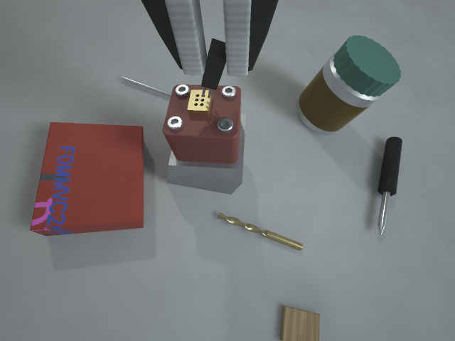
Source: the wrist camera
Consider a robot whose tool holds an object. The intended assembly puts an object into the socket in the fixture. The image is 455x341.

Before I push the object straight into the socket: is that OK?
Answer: Not yet. Swing the object's rear end 19° to the left and 5° further from the camera, pivoting on its tip. Shift the object 3.5 mm to the left and 0.8 mm further from the camera. Then push it straight in.
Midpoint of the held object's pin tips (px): (206, 92)
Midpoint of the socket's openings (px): (199, 99)
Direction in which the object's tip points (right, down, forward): [-0.29, 0.40, 0.87]
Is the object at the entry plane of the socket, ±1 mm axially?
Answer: No
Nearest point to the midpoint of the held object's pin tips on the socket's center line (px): (197, 92)
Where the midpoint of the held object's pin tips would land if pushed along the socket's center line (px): (207, 99)
